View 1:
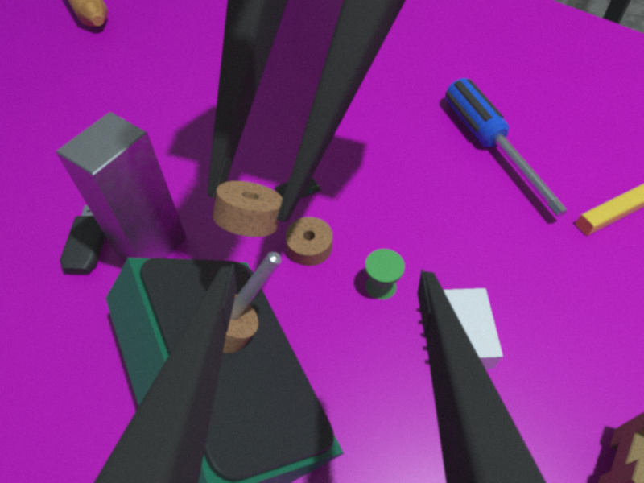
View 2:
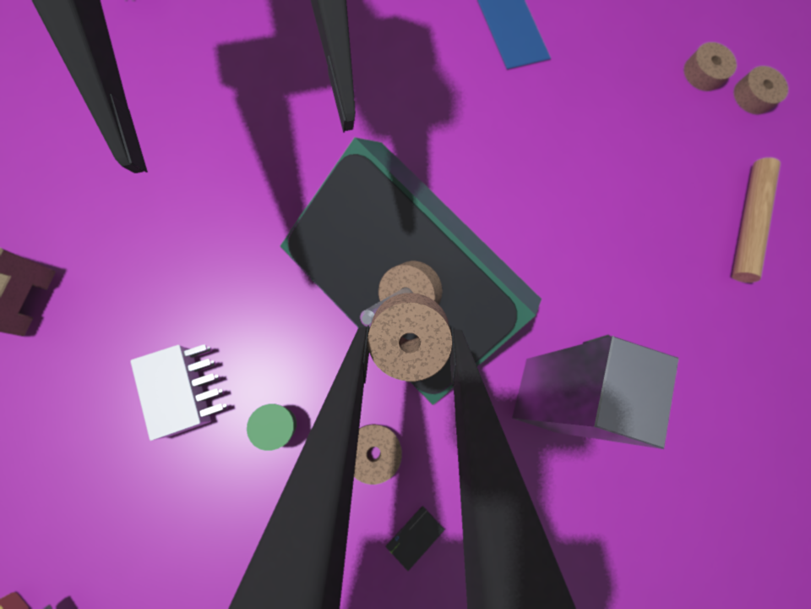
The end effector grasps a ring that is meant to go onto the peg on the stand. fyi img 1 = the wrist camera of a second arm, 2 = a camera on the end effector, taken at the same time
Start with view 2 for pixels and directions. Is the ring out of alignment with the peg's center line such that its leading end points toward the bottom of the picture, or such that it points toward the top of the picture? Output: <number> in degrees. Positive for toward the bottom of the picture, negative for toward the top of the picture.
-1

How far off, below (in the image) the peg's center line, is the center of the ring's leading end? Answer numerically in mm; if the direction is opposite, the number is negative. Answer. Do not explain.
+0.4
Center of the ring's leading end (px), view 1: (245, 220)
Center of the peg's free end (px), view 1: (276, 255)
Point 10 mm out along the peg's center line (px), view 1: (288, 240)
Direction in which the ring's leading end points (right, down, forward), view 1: [-0.24, 0.85, 0.46]
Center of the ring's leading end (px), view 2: (410, 330)
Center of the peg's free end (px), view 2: (366, 319)
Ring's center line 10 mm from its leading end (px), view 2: (409, 340)
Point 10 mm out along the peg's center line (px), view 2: (354, 326)
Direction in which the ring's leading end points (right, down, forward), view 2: [0.02, -0.29, 0.96]
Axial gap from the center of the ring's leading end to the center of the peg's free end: 5.2 mm
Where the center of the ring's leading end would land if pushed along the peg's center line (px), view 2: (414, 326)
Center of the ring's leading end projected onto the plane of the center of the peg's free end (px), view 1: (240, 228)

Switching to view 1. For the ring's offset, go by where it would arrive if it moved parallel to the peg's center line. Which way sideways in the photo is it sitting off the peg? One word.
left

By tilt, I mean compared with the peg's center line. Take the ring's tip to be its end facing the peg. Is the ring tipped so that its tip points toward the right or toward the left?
Its tip points toward the right.

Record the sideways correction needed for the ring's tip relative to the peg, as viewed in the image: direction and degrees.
Left, 20°
